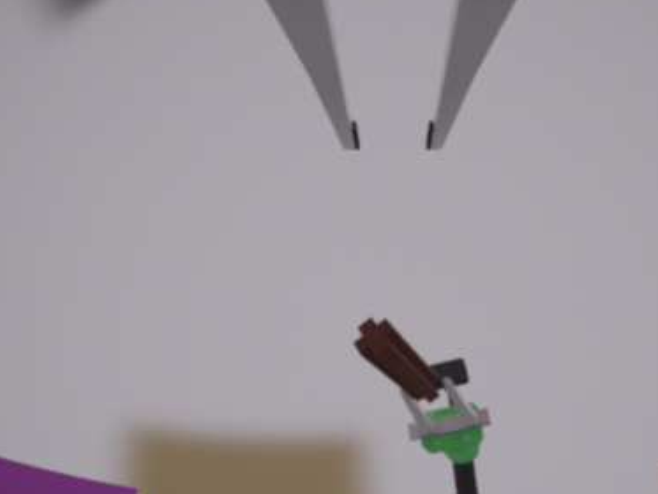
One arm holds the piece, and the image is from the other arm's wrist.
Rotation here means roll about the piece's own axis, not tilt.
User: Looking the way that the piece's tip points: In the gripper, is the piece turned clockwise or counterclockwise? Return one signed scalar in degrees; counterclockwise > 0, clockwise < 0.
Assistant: -23.6
